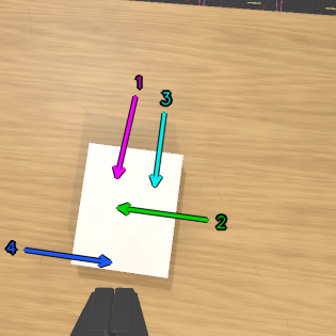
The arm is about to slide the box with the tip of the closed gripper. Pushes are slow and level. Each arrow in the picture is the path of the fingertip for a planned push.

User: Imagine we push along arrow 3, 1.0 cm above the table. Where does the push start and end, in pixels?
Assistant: From [164, 113] to [154, 185]

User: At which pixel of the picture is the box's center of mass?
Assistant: [128, 209]

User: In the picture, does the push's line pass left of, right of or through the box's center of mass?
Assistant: Right of it

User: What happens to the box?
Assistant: It slides, and turns clockwise by about 10° (seen from above).
